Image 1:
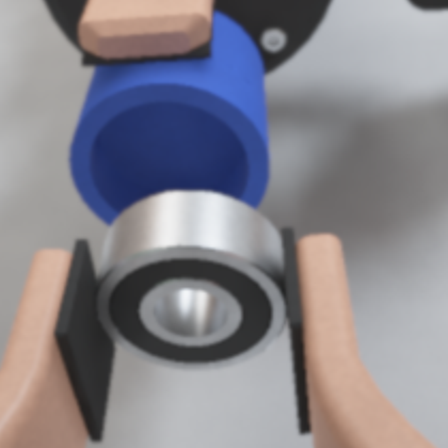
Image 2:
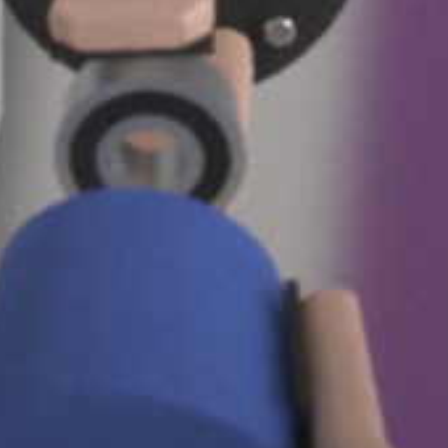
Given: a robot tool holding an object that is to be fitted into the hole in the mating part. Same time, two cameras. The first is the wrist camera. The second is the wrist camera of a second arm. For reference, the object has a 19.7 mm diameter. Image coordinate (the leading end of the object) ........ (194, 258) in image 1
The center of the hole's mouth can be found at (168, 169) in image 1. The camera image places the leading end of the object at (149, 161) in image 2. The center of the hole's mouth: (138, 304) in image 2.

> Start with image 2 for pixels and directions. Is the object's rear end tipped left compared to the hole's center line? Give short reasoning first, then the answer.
Leading end at (149, 161)
10 mm back along its center line: (151, 114)
If it were straight, that would be at (155, 113)
The difference has a component of 4.6 px left
At about 9.05 px/mm, that's 4.6 / 9.05 = 0.5 mm
Its rear end leans asin(0.5 / 10) = 3° that way, so its leading end points right
Answer: yes
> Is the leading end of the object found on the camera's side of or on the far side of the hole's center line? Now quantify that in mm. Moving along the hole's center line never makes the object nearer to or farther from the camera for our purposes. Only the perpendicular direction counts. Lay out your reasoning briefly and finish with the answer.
Image 2: leading end at (149, 161), hole at (138, 304)
Image 1: leading end at (194, 258), hole at (168, 169)
Let g be the gap along the axis, d the offset away from image 2's camera, and s the offset to the right in image 2
s ≈ -0.5 mm
In image 2 it looks 14.9 mm out along the axis: 0.65 g - 0.76 d = 14.9
In image 1 it looks 9.6 mm out along the axis: 0.58 g + 0.33 d - 0.74 s = 9.6
Solving: g = 18.2 mm, d = -4.0 mm
Answer: 4.0 mm to the camera's side
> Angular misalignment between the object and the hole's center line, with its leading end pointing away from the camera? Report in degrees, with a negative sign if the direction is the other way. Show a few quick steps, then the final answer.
Leading end at (149, 161)
10 mm back along its center line: (151, 114)
If it were straight, that would be at (155, 113)
The difference has a component of 1.7 px away from the camera
At about 7.72 px/mm, that's 1.7 / 7.72 = 0.2 mm
Its rear end leans asin(0.2 / 10) = 1° that way, so its leading end points towards the camera
Answer: -1
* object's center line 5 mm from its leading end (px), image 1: (192, 291)
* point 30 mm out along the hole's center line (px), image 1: (149, 338)
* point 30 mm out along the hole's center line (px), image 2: (158, 135)
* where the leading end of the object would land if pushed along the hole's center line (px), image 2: (136, 270)
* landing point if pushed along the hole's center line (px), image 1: (199, 166)
